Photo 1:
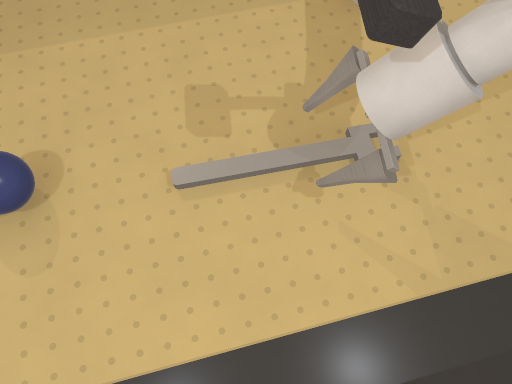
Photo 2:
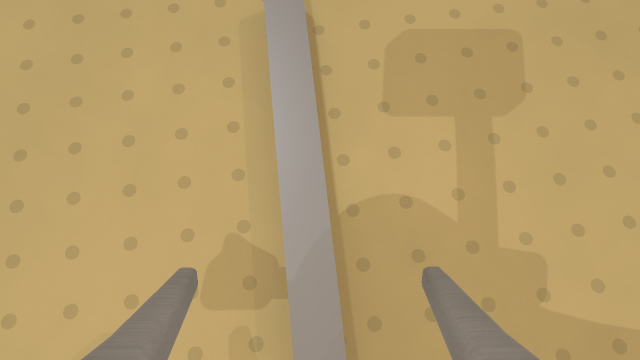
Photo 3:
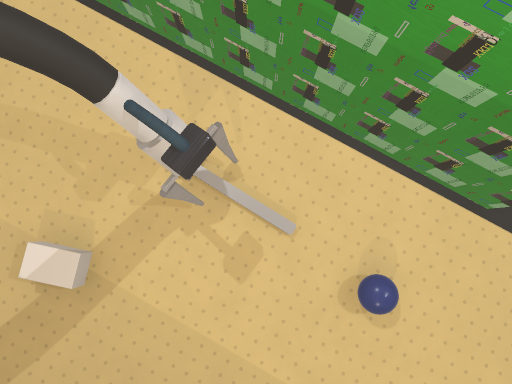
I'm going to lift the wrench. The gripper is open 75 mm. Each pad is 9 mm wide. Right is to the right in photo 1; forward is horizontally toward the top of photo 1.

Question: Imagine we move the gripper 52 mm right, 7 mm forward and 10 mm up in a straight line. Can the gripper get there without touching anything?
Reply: Yes.
